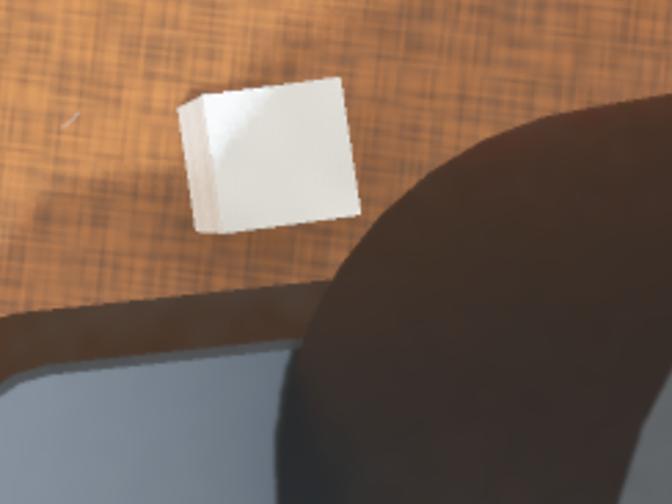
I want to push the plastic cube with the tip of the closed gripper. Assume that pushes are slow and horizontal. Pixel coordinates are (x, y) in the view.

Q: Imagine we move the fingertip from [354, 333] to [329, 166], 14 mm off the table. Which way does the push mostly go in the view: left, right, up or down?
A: up

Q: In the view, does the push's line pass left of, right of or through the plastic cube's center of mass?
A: Right of it

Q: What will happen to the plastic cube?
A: It slides, and turns counterclockwise by about 30° (seen from above).
